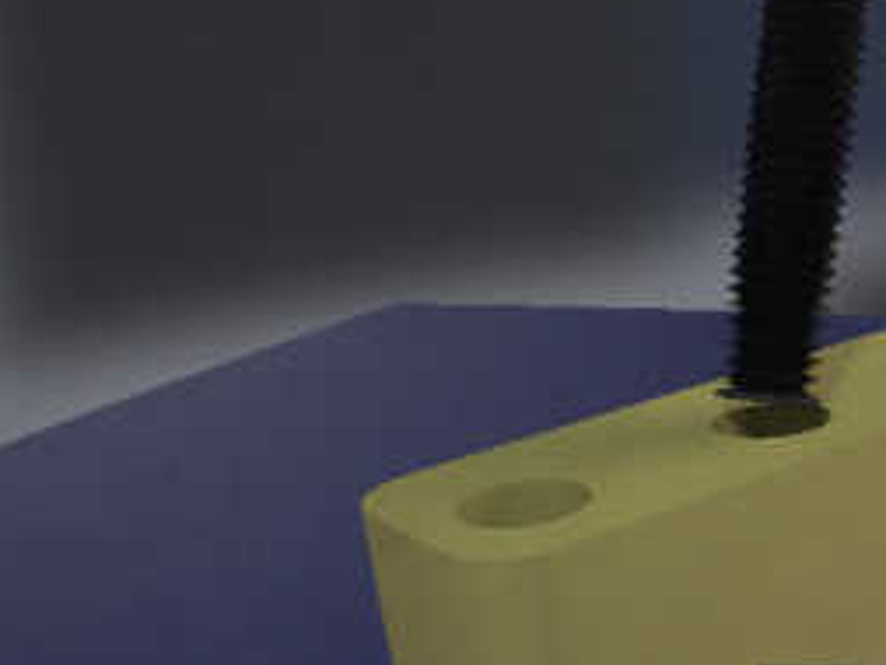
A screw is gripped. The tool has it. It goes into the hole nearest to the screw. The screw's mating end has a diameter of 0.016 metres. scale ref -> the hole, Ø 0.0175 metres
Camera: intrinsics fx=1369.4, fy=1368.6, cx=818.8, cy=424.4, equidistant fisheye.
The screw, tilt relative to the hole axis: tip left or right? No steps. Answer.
left
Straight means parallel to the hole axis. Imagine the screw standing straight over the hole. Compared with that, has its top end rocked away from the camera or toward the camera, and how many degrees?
Away from the camera, 15.1 degrees.
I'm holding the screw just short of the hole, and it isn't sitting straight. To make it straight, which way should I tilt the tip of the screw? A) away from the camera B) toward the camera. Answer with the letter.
A
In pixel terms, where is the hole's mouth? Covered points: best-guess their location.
[771, 419]
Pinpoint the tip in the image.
[767, 402]
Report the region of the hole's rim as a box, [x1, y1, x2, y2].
[710, 402, 832, 438]
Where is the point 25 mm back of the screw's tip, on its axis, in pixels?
[788, 229]
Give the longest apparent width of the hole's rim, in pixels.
122
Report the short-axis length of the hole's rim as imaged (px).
35
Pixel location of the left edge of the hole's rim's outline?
[710, 424]
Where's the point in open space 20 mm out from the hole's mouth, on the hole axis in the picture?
[759, 282]
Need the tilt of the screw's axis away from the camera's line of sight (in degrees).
89.3
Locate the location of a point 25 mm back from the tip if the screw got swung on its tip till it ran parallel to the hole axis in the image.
[752, 229]
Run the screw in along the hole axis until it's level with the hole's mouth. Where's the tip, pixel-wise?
[768, 419]
